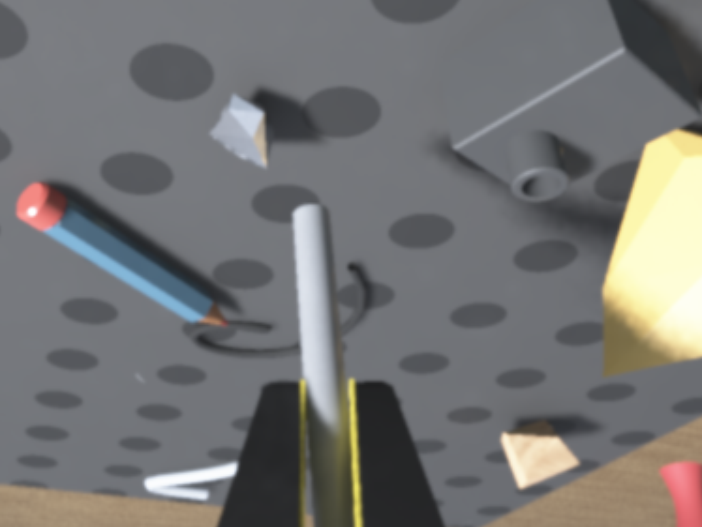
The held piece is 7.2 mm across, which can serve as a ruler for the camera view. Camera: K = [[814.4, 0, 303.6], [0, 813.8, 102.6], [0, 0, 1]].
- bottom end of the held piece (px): (311, 208)
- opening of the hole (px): (540, 186)
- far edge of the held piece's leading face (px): (312, 213)
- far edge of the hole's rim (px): (540, 197)
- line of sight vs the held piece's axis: 60°
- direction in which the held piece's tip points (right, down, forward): [-0.06, -0.79, 0.61]
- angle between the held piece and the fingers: 22°
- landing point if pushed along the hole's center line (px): (311, 197)
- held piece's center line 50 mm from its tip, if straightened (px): (312, 477)
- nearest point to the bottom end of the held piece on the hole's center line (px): (543, 197)
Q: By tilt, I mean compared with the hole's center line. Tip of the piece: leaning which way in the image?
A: Left
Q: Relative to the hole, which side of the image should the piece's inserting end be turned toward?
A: Right
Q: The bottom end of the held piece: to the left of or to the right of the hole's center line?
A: left
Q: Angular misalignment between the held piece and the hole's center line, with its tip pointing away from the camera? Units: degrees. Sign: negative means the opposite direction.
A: -4
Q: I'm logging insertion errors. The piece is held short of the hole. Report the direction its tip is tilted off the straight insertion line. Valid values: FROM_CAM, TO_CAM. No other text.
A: TO_CAM
